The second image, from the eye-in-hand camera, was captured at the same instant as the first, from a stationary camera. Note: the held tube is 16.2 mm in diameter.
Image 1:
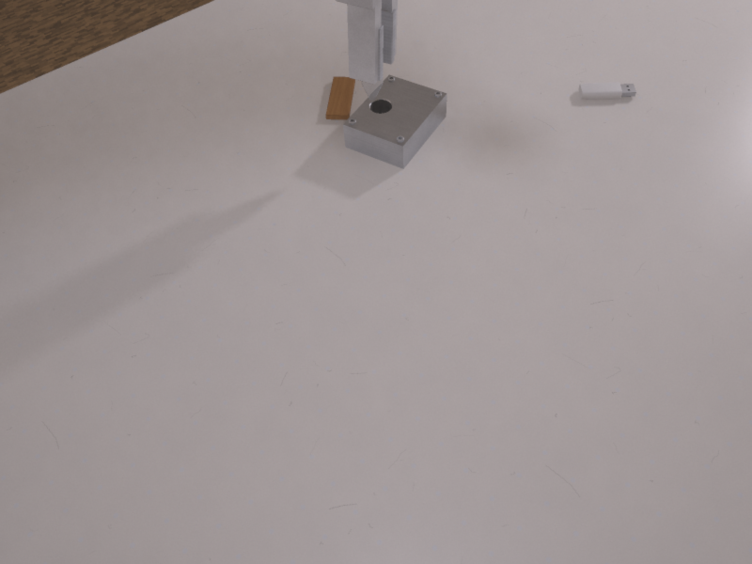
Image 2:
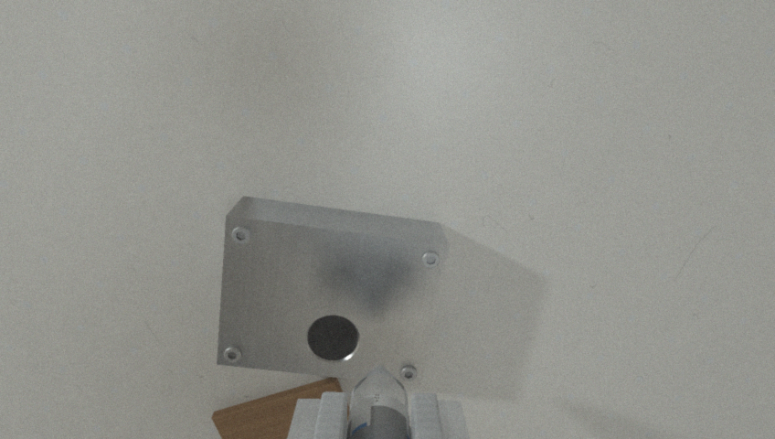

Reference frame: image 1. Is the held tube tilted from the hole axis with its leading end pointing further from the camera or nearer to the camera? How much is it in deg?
nearer, 1°
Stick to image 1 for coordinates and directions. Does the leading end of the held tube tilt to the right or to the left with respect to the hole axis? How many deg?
left, 3°
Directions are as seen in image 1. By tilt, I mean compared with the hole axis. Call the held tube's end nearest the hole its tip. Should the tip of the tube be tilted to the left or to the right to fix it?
The tip should be tilted to the right.
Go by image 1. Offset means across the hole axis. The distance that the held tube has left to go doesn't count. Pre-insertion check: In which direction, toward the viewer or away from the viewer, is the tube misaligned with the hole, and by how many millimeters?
Toward the viewer, 14.3 mm
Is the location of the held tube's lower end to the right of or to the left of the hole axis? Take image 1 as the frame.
left
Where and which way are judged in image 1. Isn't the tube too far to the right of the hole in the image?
No
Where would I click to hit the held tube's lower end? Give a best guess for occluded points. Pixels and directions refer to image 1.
(372, 98)
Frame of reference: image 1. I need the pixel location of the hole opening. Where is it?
(380, 106)
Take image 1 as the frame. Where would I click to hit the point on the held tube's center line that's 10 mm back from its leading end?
(372, 88)
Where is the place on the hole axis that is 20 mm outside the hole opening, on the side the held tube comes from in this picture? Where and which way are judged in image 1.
(379, 85)
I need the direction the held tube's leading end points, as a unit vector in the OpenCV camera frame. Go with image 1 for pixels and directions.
[-0.01, 0.62, 0.78]
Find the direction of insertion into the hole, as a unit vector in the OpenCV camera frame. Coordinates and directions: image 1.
[0.05, 0.61, 0.79]
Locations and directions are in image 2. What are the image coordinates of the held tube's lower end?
(379, 370)
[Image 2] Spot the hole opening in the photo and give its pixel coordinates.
(332, 339)
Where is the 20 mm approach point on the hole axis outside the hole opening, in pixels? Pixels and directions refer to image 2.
(328, 374)
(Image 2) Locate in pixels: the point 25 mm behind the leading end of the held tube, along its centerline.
(379, 423)
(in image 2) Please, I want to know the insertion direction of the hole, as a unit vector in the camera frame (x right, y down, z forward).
[-0.04, -0.30, 0.95]
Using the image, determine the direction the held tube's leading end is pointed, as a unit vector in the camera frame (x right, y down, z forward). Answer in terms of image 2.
[-0.01, -0.26, 0.97]
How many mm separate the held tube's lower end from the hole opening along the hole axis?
18.7 mm
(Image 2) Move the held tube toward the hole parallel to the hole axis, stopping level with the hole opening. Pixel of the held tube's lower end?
(378, 338)
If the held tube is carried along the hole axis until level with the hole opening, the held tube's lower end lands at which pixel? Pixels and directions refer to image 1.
(373, 117)
